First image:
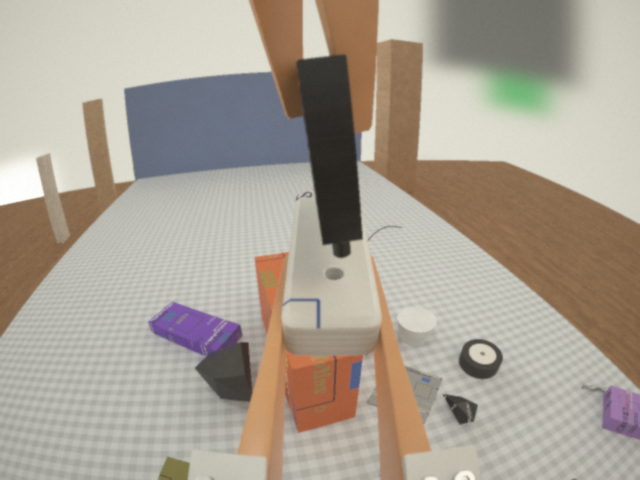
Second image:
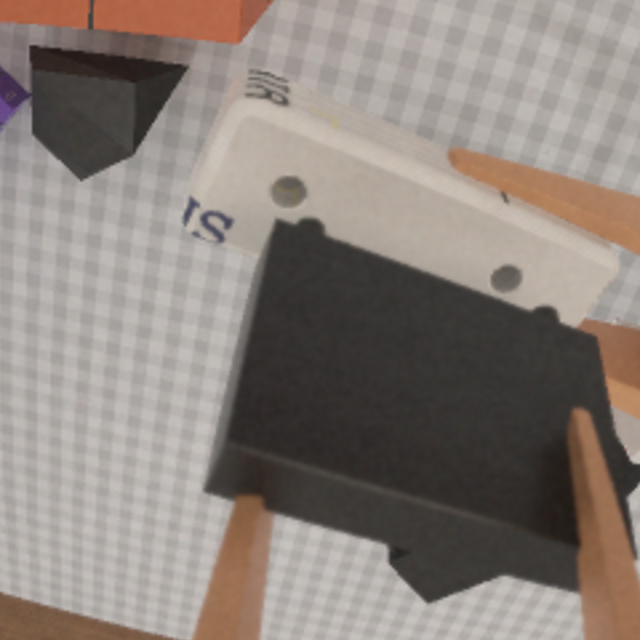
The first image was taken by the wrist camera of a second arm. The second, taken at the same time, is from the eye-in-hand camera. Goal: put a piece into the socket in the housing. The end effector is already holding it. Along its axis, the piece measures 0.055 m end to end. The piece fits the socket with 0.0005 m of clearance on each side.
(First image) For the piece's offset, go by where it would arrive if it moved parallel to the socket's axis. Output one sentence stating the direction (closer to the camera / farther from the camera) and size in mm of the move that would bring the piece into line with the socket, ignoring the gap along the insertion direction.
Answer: Move it 4.4 mm farther from the camera.

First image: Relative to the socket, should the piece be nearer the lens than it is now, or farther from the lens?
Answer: Farther

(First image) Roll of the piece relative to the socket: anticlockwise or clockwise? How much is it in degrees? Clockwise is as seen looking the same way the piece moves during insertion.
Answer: 4.6° anticlockwise

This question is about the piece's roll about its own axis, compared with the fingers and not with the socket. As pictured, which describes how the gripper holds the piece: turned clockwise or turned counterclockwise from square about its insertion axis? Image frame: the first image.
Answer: It's held turned clockwise from square.

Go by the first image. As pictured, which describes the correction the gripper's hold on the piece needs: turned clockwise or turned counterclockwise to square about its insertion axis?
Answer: It needs to be turned counterclockwise.

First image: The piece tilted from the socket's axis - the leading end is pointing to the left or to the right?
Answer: right

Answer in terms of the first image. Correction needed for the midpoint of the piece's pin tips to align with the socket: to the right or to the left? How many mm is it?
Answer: 0.4 mm left

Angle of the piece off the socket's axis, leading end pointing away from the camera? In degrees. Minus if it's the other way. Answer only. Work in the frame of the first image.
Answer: -4.8

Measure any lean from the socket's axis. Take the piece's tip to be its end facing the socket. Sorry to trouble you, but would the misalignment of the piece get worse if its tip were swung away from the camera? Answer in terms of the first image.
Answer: No

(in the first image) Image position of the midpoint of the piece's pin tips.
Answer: (333, 220)

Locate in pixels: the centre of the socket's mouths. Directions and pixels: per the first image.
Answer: (332, 233)

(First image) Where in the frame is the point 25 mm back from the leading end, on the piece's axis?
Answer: (325, 151)

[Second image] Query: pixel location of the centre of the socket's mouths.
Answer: (402, 238)

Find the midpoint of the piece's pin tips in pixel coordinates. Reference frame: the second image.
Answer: (431, 272)

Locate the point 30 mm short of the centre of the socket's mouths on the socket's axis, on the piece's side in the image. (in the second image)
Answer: (425, 341)

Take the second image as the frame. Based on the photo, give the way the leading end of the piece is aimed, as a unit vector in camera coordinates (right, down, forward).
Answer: [0.03, -0.70, 0.72]

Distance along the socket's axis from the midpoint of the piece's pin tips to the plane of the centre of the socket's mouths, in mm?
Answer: 8.6 mm

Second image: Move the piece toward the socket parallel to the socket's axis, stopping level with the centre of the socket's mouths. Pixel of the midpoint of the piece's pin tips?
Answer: (425, 246)

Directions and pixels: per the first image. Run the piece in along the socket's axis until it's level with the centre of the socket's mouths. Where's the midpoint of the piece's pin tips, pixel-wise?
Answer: (333, 240)
